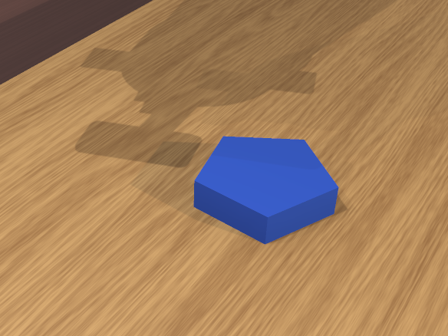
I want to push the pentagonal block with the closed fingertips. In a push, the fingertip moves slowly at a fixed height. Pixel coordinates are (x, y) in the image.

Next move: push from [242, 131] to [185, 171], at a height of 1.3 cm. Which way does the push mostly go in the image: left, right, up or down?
left

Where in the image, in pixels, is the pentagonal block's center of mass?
[264, 183]

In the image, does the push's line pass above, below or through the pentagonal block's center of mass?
Above it

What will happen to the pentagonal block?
It slides, and turns counterclockwise by about 40° (seen from above).
